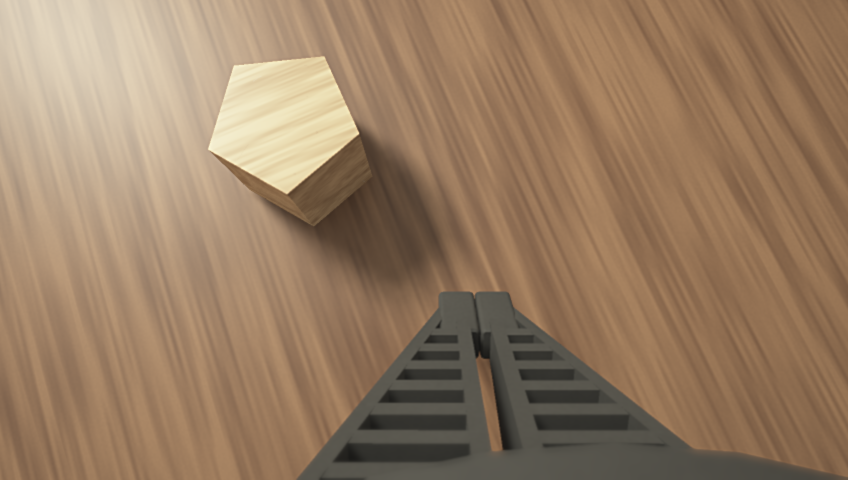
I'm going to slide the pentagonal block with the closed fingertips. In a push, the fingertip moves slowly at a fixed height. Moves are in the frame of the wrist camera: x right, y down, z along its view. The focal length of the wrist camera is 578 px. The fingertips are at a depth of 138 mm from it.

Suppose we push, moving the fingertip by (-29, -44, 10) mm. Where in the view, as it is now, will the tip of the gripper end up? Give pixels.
(359, 128)

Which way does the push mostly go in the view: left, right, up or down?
up

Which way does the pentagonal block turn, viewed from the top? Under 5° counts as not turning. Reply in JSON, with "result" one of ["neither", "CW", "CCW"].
{"result": "CCW"}

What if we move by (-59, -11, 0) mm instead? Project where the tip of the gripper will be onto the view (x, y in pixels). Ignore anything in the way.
(227, 259)

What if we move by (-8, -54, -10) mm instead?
(440, 63)

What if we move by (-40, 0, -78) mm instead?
(152, 388)

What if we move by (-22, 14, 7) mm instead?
(383, 357)
